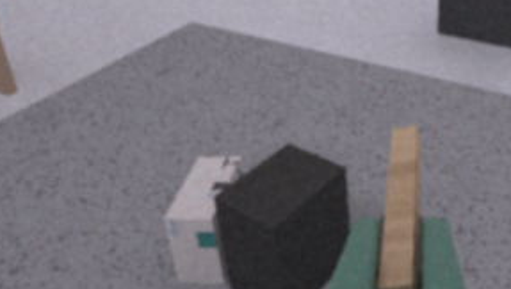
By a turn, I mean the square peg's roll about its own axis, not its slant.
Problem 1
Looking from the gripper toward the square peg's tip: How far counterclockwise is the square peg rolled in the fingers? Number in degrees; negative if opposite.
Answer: 11
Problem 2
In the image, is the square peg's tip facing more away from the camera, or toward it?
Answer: away
